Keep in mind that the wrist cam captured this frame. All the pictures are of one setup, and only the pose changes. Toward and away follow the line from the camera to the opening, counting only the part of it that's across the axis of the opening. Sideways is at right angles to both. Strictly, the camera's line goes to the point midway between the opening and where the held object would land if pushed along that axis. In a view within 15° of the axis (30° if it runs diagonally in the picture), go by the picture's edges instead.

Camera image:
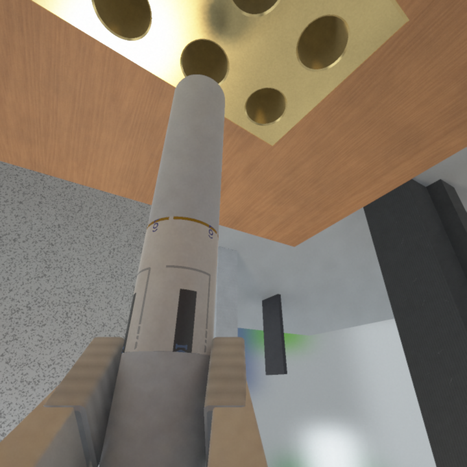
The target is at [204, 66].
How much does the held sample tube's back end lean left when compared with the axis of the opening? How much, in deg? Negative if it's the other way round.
1

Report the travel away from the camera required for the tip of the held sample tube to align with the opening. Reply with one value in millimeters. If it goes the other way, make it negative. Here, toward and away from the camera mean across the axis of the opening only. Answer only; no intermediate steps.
4
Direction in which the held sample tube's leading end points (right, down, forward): [0.01, -0.87, 0.49]

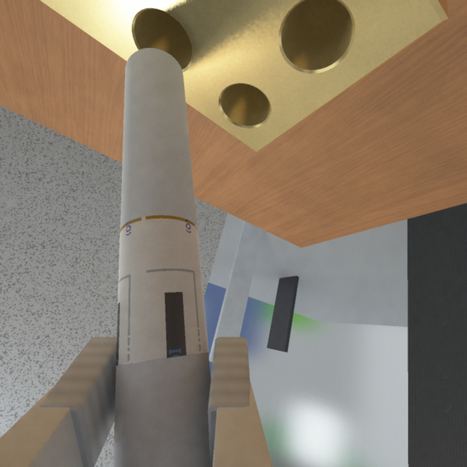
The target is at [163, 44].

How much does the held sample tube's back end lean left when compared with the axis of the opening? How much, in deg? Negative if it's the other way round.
-17

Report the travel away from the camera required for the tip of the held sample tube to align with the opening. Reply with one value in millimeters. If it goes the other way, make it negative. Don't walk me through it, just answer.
-3

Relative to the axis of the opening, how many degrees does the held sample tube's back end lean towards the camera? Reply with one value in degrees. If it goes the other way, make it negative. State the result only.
13
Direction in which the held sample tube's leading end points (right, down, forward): [-0.14, -0.91, 0.39]

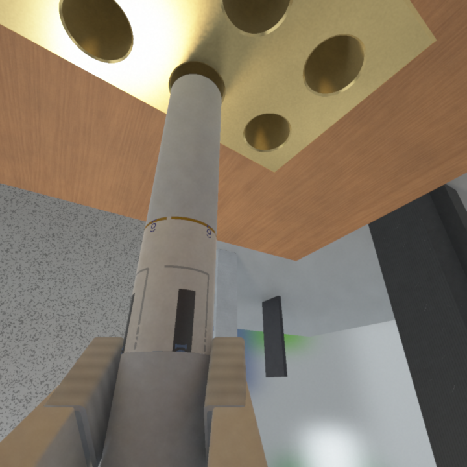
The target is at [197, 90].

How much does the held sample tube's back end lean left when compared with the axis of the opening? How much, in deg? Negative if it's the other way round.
0

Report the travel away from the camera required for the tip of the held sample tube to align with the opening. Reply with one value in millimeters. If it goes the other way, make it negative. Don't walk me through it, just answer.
0

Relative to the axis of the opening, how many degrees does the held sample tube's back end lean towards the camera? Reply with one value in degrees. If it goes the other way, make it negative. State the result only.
0
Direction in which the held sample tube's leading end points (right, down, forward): [0.00, -0.87, 0.49]

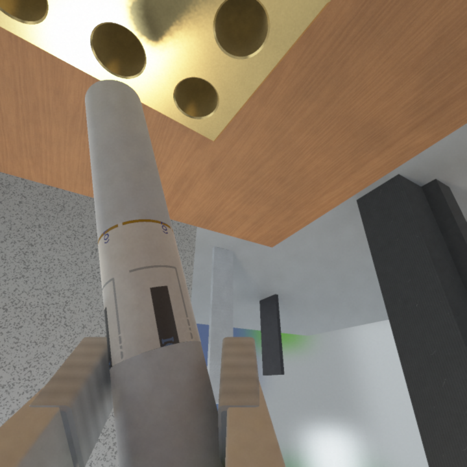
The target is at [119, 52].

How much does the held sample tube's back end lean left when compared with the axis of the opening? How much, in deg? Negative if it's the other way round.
-15

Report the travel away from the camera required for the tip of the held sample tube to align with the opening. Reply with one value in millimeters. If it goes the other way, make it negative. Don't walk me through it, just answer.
0
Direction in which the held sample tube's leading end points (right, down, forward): [-0.31, -0.83, 0.46]

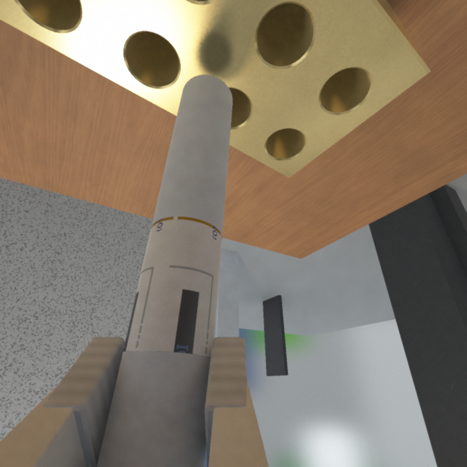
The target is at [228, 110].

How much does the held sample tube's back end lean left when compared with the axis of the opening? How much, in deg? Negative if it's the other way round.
3

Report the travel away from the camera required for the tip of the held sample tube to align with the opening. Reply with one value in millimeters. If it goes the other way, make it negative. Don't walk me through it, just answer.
14
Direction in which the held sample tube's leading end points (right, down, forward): [0.04, -0.87, 0.49]

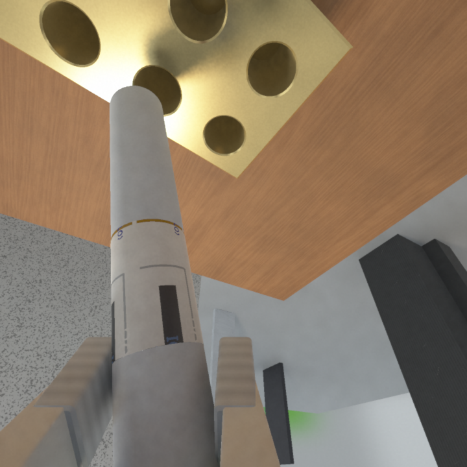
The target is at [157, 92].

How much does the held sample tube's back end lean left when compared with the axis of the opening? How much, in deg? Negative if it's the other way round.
-18

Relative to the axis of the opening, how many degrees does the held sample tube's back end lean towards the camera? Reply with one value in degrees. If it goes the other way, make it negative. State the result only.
0
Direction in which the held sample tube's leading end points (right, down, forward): [-0.24, -0.83, 0.50]

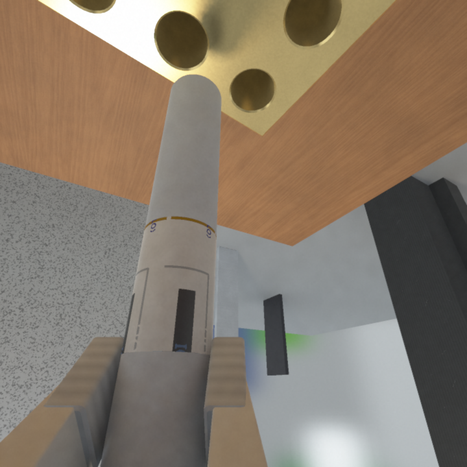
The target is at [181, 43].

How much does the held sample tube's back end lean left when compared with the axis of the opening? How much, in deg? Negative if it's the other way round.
0

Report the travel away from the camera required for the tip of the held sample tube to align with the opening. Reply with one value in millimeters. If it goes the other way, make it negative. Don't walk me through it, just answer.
-5

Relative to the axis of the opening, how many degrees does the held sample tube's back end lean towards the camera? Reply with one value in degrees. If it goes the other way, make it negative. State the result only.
0
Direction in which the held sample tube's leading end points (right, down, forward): [0.00, -0.87, 0.49]

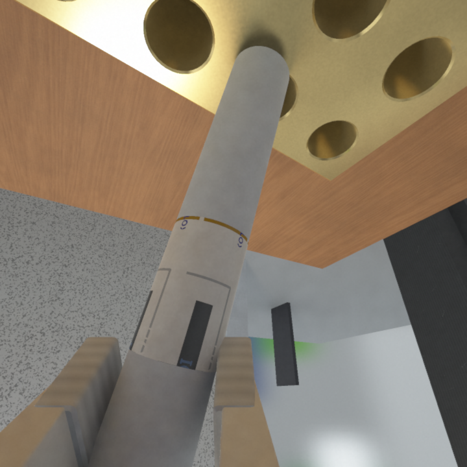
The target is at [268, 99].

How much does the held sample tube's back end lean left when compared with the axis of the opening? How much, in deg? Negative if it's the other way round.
16

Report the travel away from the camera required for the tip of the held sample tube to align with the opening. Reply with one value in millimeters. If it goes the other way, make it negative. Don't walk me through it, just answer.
11

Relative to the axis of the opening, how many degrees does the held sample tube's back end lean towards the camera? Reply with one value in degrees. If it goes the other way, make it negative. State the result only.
-6
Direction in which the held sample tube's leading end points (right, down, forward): [0.25, -0.90, 0.36]
